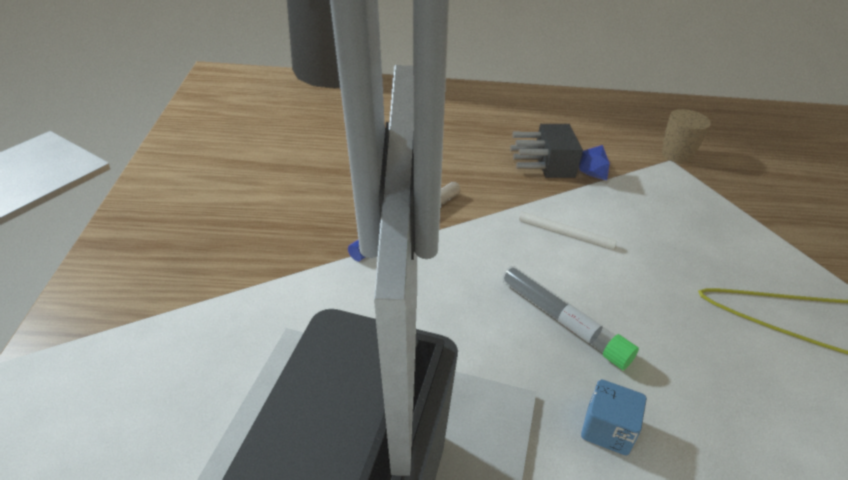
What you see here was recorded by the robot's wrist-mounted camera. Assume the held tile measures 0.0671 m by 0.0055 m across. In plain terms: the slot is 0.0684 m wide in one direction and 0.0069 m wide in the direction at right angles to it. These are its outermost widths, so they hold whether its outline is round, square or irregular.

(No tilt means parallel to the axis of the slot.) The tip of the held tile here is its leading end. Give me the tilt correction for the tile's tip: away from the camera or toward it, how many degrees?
Toward the camera, 12°
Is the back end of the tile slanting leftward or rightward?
It slants leftward.
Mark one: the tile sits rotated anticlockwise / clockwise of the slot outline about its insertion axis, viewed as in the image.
anticlockwise
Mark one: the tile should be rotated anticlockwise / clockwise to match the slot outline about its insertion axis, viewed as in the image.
clockwise
